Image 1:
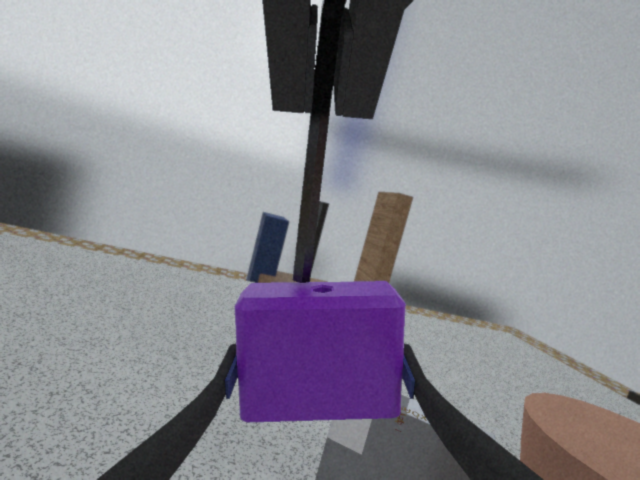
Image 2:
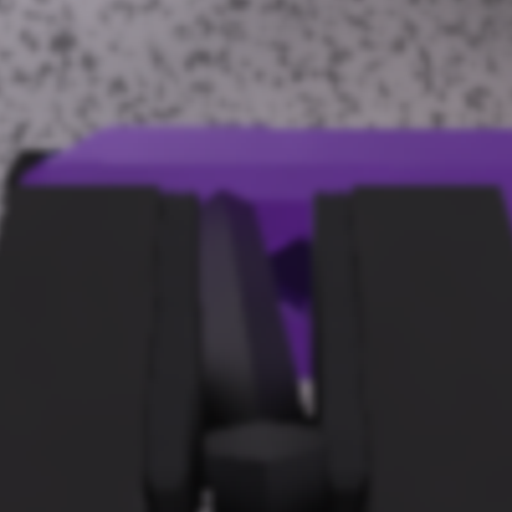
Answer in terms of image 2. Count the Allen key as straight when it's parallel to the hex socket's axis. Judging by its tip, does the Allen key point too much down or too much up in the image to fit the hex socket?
up

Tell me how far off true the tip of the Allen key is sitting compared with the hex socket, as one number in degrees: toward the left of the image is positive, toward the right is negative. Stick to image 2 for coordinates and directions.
7°

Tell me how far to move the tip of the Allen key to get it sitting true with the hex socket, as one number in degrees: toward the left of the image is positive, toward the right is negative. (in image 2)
-7°

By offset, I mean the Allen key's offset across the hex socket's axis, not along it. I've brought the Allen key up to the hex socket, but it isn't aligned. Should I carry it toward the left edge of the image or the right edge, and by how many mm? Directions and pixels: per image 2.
The right edge, 5.9 mm

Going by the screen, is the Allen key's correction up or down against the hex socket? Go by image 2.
The correction is down on the screen.

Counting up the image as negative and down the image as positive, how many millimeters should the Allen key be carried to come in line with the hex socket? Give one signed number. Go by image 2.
+4.2 mm

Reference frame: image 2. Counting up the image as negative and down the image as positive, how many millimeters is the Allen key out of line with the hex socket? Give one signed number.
-4.2 mm
